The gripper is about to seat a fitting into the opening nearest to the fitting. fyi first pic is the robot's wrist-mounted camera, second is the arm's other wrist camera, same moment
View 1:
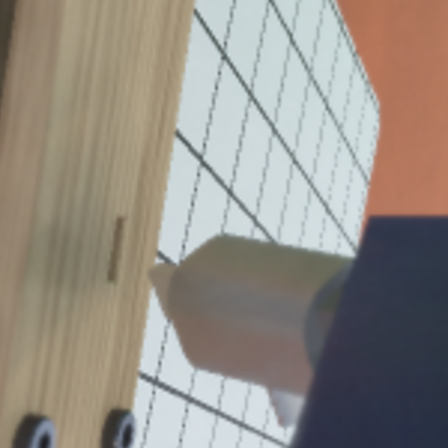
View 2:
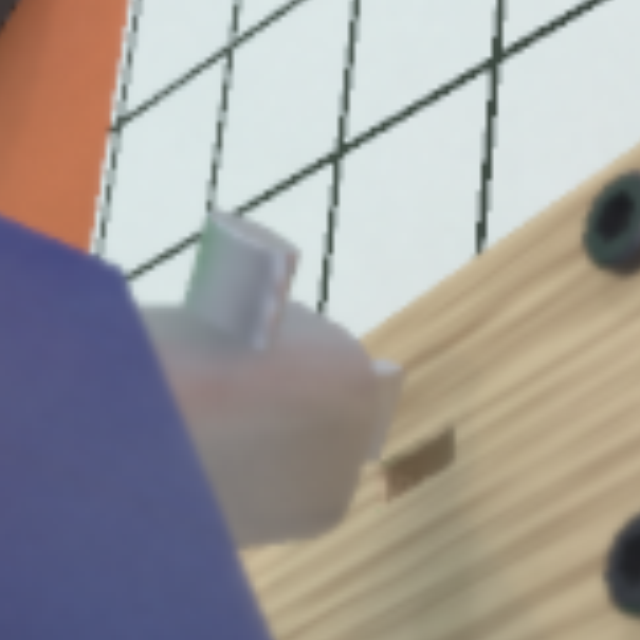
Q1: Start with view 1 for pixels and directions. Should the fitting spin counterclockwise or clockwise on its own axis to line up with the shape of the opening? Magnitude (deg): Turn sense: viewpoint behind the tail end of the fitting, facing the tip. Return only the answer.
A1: Clockwise, 41°
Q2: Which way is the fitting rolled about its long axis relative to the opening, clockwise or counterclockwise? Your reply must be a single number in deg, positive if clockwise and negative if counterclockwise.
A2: -41
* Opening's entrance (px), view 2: [415, 463]
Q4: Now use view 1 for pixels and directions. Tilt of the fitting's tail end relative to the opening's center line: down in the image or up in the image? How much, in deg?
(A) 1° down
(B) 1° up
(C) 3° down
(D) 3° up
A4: C
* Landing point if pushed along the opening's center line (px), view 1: [113, 282]
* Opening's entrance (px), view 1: [117, 248]
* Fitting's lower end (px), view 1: [161, 289]
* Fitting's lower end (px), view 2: [383, 409]
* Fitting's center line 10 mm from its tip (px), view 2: [261, 421]
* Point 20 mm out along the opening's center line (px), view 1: [309, 276]
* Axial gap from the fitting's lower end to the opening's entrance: 5.1 mm
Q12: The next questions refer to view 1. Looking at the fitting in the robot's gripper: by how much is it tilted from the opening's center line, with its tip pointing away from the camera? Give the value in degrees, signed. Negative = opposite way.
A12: 26
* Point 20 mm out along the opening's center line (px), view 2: [132, 353]
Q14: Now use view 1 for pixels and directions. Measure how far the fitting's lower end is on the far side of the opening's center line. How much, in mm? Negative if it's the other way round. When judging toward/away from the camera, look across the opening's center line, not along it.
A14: 0.1
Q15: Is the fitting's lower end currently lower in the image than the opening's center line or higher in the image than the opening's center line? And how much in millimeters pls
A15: Lower, 3.5 mm
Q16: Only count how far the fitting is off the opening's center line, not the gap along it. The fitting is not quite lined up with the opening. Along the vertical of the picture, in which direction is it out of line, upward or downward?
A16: Downward
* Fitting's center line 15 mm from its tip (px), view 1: [272, 315]
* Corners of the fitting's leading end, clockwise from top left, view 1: [146, 270], [157, 261], [175, 308], [164, 318]
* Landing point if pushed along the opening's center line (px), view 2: [453, 437]
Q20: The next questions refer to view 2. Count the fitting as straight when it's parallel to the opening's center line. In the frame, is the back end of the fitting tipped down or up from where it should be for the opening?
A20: down
